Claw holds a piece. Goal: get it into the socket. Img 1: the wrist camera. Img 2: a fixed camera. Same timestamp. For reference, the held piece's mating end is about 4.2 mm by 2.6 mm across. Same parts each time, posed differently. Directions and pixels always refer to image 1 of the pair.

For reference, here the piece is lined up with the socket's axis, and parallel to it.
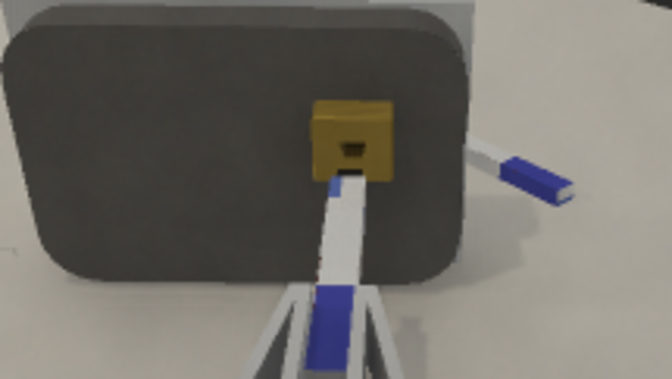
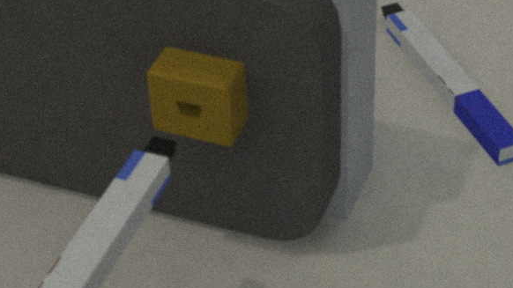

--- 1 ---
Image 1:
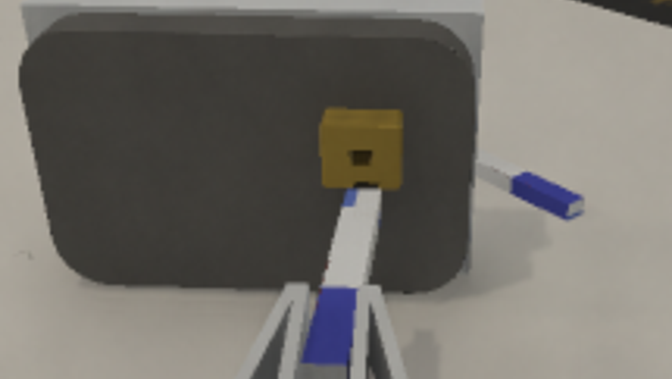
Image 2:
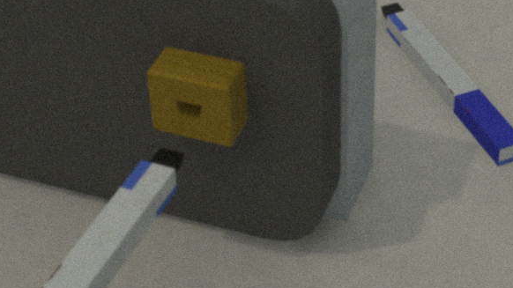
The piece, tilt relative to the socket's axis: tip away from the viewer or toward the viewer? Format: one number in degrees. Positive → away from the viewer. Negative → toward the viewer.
2
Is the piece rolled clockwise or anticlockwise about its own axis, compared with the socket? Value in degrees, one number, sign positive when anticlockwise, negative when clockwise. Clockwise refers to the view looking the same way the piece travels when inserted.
0
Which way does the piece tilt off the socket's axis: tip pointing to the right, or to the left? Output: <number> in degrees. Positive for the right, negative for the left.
2
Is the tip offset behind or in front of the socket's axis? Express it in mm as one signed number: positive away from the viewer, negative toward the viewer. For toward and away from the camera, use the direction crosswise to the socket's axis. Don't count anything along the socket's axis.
0.6
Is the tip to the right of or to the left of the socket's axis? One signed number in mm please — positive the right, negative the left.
1.9
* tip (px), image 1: (367, 188)
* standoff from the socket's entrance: 10.1 mm

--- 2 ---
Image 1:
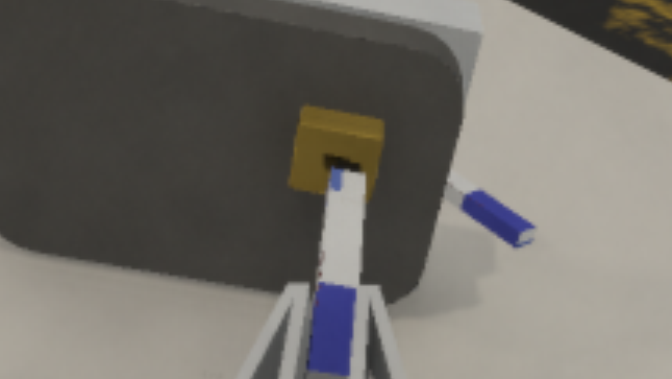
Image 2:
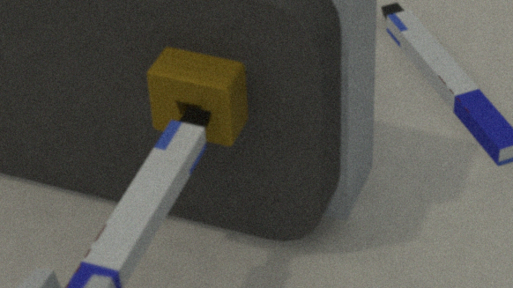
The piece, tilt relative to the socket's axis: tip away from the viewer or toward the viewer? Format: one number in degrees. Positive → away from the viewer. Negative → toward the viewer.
-2
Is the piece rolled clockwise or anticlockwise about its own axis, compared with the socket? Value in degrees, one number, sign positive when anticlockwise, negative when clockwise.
-1
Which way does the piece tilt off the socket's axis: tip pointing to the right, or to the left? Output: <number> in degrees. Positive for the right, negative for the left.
-1
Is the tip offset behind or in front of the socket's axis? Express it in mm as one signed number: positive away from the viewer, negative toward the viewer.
0.2
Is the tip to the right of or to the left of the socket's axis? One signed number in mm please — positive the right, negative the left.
2.1
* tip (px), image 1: (347, 167)
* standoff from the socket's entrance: 0.2 mm

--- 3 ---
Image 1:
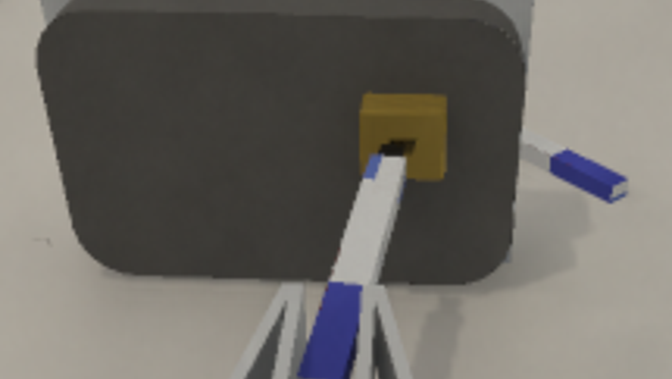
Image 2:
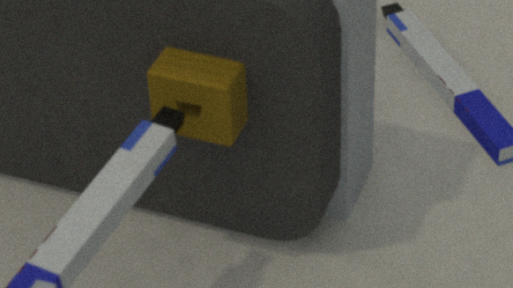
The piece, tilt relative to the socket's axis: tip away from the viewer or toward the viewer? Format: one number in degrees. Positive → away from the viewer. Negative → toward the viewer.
-6
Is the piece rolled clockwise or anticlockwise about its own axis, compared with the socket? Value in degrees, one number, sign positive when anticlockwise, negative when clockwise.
0
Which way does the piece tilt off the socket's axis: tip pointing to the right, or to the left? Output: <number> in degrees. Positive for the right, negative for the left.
7
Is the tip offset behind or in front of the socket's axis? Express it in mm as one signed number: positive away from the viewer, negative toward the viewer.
-0.3
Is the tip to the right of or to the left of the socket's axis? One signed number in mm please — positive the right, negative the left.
-1.4
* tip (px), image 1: (393, 150)
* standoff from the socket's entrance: 2.1 mm
